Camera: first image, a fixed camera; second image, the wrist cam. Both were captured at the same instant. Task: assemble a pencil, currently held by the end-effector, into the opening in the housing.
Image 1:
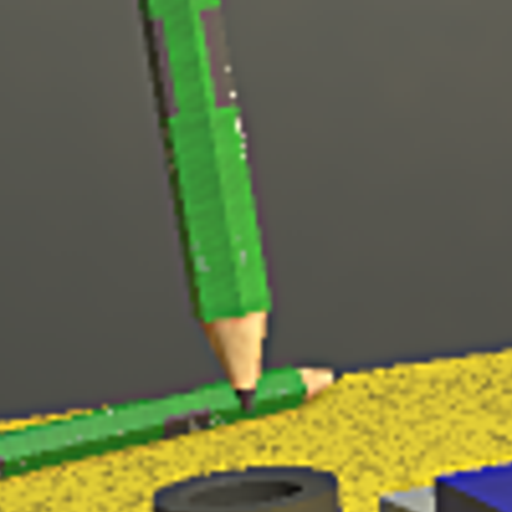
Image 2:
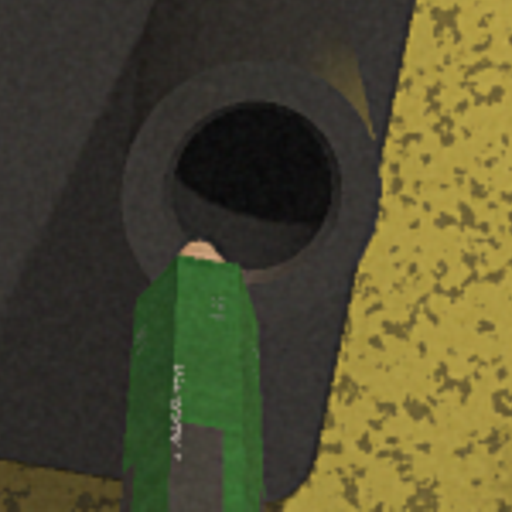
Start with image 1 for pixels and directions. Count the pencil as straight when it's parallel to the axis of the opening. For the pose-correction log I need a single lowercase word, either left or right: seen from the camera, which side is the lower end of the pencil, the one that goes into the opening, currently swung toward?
right

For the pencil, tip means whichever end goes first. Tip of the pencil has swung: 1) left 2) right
2

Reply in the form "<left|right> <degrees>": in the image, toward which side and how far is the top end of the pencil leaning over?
left 4

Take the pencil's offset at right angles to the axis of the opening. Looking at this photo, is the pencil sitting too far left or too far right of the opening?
It's sitting too far right.

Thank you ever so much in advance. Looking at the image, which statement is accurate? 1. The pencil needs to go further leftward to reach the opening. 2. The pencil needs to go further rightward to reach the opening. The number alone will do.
1

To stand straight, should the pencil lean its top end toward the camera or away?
toward

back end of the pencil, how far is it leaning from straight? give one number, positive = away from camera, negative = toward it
+2°

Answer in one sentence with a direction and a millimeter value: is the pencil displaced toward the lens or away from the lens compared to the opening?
It is displaced 5 mm away from the lens.

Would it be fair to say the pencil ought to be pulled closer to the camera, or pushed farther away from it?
pulled
